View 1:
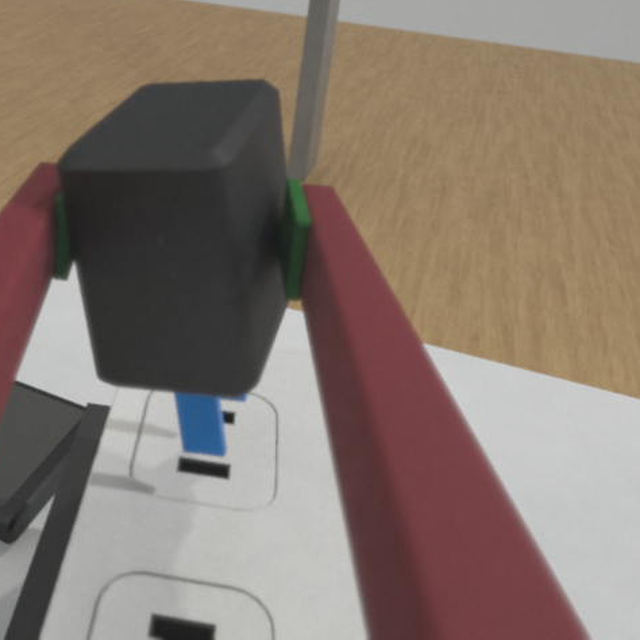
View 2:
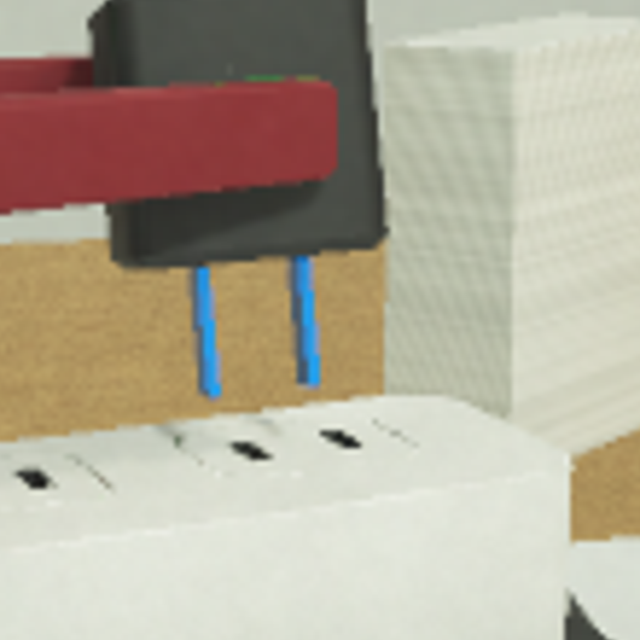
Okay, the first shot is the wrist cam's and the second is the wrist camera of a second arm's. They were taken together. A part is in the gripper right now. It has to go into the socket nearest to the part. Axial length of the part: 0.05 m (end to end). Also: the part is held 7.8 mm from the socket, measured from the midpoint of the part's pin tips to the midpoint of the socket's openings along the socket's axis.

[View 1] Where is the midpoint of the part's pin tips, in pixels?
(216, 424)

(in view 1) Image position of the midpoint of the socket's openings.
(207, 440)

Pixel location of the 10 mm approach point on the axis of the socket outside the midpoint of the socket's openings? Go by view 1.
(212, 389)

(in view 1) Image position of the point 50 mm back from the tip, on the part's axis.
(174, 113)

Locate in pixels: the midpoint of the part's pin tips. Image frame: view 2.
(259, 392)

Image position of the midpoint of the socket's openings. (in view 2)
(296, 445)

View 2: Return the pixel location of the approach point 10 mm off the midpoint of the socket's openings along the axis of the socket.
(296, 368)

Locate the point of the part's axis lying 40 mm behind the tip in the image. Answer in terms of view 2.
(230, 70)

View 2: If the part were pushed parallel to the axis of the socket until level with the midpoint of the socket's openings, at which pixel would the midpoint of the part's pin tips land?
(260, 452)

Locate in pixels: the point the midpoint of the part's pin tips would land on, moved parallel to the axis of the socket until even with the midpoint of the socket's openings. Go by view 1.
(212, 465)

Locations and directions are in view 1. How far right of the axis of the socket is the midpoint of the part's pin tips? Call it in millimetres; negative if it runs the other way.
1

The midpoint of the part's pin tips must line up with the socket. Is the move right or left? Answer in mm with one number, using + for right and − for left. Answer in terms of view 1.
-1

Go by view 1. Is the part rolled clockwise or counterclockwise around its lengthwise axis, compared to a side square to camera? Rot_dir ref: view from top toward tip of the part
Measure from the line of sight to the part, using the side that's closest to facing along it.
Clockwise

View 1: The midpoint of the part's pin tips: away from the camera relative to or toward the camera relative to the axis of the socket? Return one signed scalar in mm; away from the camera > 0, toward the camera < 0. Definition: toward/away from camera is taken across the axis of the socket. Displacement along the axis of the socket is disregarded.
-6

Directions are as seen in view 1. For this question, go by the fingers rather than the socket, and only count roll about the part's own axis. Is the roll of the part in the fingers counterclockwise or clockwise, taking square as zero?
Clockwise

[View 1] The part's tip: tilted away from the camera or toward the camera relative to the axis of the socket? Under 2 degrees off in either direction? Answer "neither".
neither

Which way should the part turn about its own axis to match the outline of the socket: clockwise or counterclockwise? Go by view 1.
Counterclockwise

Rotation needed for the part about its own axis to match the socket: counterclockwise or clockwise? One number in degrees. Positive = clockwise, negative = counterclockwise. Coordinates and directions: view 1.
-11

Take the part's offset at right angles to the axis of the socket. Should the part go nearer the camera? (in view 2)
No

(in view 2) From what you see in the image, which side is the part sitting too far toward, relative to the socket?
The left

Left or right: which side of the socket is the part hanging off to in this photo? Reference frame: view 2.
left

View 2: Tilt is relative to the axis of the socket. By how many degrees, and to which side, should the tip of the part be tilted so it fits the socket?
5° to the left

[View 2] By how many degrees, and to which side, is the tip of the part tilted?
5° to the right
